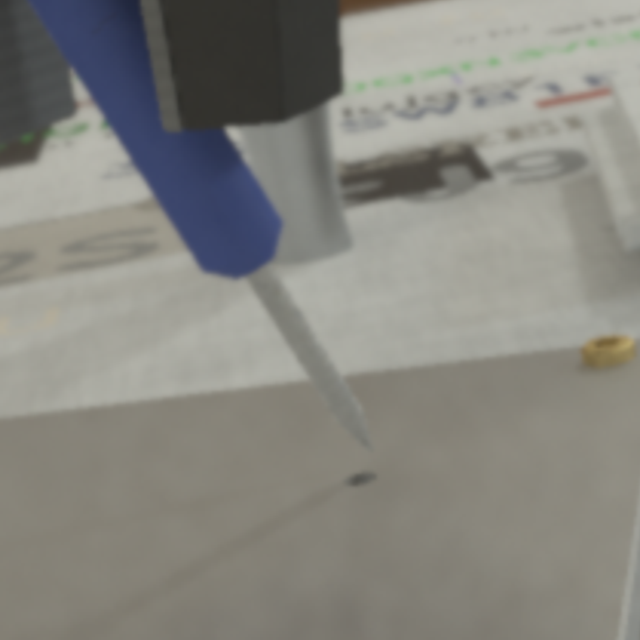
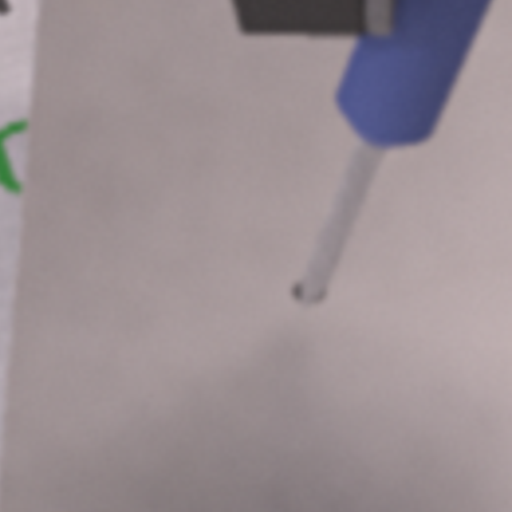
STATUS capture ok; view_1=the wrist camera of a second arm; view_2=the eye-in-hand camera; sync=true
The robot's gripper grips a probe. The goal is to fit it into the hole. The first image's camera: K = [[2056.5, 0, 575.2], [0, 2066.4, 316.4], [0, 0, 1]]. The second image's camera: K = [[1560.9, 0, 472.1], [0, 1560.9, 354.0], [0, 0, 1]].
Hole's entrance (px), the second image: [309, 291]
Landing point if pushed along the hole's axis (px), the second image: [303, 319]
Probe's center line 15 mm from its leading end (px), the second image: [359, 173]
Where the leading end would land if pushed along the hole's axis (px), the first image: [374, 464]

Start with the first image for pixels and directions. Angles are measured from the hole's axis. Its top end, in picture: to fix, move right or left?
right
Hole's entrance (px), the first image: [360, 479]
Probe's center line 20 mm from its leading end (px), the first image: [250, 258]
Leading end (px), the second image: [303, 309]
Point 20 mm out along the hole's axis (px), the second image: [296, 109]

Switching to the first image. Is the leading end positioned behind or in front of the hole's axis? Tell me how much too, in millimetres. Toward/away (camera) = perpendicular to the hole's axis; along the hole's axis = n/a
3.0 mm behind

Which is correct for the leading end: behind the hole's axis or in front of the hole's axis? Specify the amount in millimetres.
3.0 mm behind

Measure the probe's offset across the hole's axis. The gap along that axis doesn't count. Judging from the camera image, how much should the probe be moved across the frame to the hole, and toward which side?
1.5 mm toward the left
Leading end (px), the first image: [372, 451]
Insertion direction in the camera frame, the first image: [0.16, 0.95, 0.28]
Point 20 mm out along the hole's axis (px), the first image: [315, 255]

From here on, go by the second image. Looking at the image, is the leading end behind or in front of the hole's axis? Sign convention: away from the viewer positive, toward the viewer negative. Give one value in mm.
-3.3

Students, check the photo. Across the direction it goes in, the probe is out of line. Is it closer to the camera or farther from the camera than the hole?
Closer
